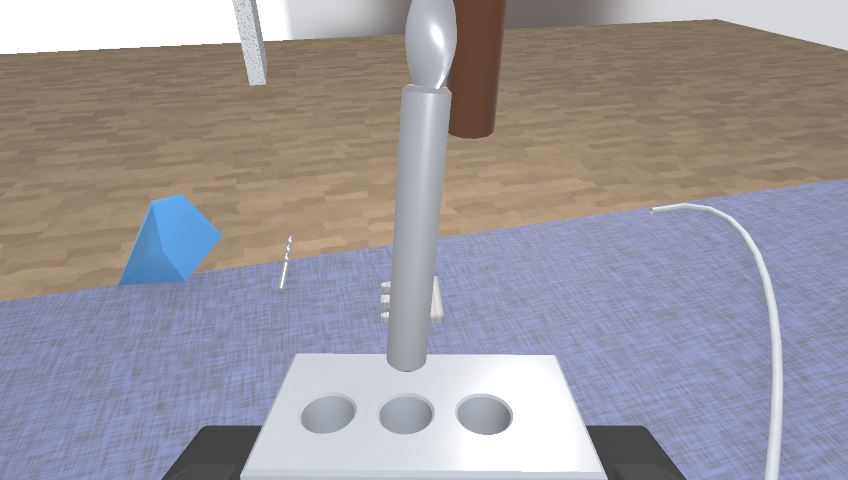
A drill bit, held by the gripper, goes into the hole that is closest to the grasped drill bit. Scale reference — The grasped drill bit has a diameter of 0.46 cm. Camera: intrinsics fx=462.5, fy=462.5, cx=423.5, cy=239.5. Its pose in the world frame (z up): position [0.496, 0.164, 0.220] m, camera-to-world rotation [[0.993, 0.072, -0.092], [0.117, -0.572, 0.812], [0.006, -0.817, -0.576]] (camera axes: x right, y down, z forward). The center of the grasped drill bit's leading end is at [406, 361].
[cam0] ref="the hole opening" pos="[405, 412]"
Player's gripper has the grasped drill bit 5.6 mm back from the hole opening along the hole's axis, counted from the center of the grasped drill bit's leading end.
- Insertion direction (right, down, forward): [0.00, 0.93, 0.37]
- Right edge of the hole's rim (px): [432, 411]
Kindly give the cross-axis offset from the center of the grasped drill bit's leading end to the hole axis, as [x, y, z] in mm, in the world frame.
[0.2, -1.9, 0.5]
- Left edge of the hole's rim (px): [379, 413]
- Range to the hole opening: 5.7 cm
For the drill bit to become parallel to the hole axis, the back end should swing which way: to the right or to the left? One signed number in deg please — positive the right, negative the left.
-5
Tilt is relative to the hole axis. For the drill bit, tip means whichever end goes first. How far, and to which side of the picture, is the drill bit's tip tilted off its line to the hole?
5° to the left
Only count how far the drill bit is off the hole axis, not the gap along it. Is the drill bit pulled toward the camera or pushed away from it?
pushed
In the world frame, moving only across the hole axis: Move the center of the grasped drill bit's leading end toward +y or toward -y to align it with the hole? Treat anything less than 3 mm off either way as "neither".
neither
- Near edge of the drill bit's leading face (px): [406, 371]
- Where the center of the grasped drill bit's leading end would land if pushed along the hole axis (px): [406, 400]
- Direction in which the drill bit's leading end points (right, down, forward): [-0.08, 0.93, 0.37]
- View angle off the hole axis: 48°
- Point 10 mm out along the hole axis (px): [404, 339]
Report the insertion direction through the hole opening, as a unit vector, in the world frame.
[0.04, -0.23, -0.97]
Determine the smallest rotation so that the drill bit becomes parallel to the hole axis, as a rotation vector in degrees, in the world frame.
[0, -4, 1]
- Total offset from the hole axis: 2.0 mm
